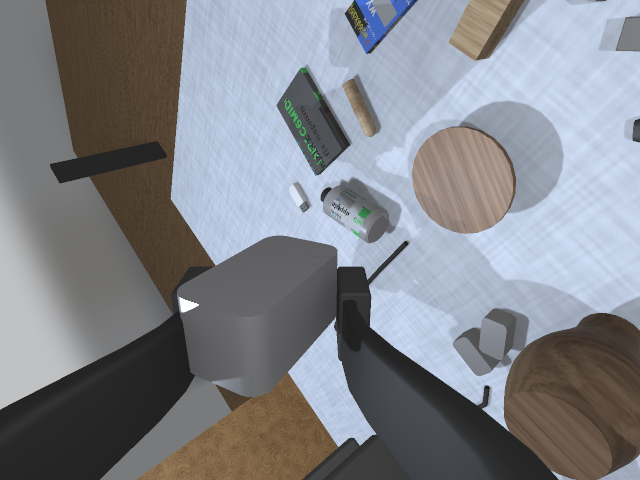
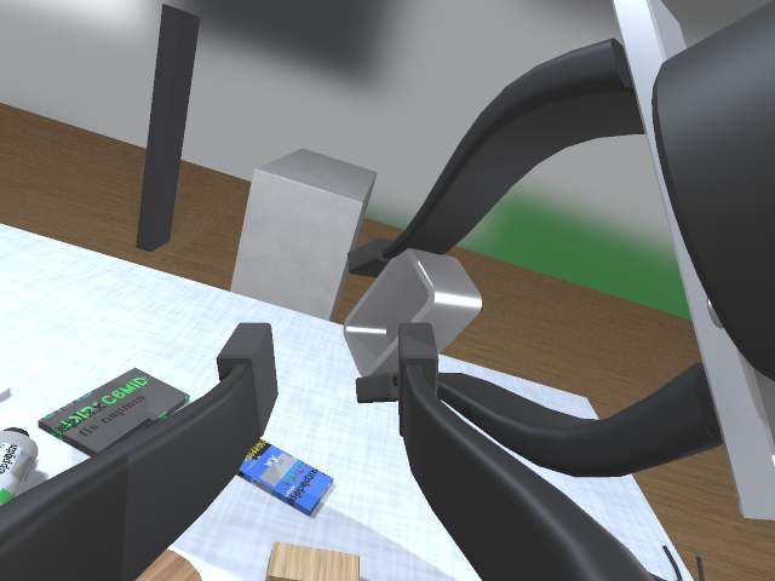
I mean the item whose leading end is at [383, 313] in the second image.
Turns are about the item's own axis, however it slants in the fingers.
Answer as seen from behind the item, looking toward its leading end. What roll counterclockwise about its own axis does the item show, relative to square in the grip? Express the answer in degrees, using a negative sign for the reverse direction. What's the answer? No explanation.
-27.8
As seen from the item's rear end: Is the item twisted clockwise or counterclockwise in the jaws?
clockwise
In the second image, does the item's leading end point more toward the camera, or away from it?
toward
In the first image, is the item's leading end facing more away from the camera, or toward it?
away
